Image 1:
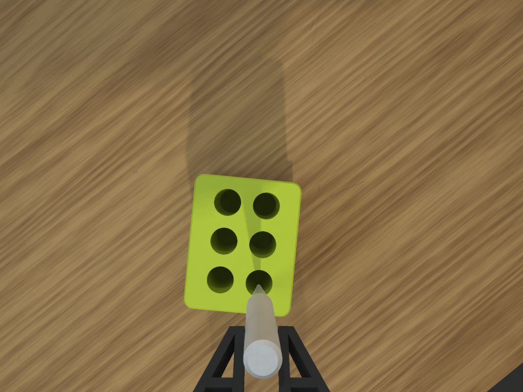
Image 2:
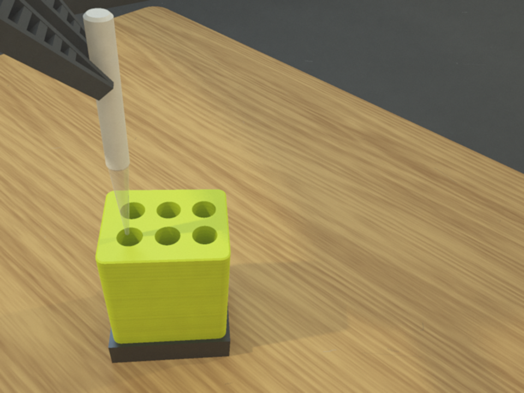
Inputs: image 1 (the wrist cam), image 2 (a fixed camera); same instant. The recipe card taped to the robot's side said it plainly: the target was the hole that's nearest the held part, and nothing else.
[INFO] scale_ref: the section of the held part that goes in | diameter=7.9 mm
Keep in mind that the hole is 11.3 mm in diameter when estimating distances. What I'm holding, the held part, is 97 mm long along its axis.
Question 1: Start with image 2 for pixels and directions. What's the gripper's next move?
It's lined up and straight, so push it straight in.

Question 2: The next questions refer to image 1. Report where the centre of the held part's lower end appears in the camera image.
(258, 286)

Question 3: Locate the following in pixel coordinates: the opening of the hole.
(259, 283)

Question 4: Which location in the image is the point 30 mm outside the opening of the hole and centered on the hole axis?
(259, 298)

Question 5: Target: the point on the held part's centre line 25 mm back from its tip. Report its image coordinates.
(259, 297)

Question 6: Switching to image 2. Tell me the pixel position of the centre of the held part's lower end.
(127, 233)

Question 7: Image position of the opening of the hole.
(129, 236)

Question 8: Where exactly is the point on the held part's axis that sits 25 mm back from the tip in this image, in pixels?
(121, 191)

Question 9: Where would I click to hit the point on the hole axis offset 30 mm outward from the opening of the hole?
(122, 185)

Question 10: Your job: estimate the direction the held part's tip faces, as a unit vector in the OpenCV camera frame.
[-0.09, 0.73, 0.68]

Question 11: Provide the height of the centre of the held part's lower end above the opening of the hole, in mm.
2

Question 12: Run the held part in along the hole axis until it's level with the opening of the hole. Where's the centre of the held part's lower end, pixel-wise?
(127, 236)

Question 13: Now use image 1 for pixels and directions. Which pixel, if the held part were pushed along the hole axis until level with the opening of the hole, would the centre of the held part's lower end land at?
(258, 285)

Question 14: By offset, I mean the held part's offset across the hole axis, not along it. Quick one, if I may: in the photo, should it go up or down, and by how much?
Up, 1 mm
